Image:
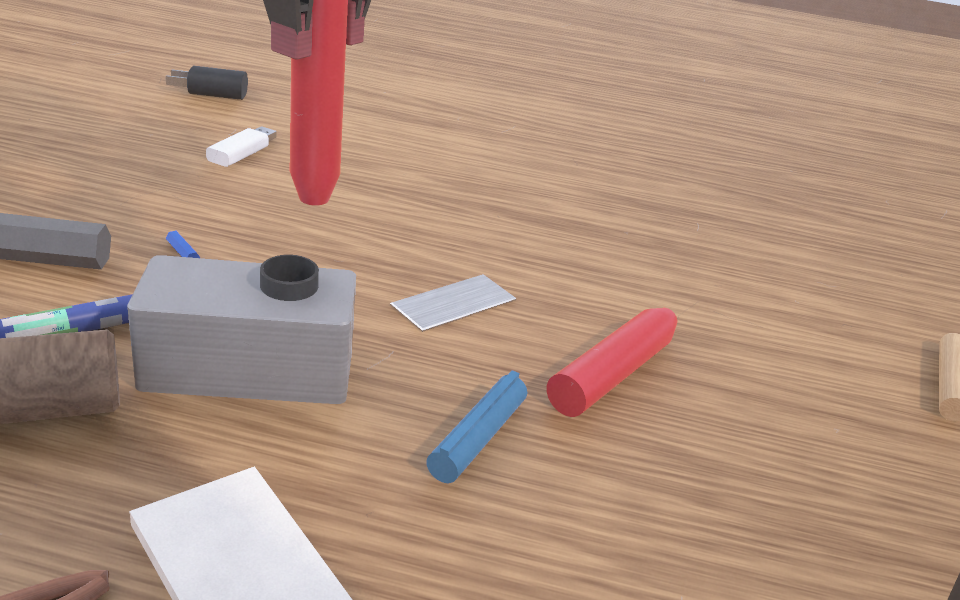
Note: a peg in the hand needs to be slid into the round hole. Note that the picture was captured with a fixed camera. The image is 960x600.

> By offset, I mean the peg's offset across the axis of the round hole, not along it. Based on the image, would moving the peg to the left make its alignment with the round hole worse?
No

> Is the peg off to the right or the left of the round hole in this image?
The right

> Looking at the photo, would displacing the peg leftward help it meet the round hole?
Yes

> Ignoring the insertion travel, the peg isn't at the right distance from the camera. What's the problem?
It's too far from the camera.
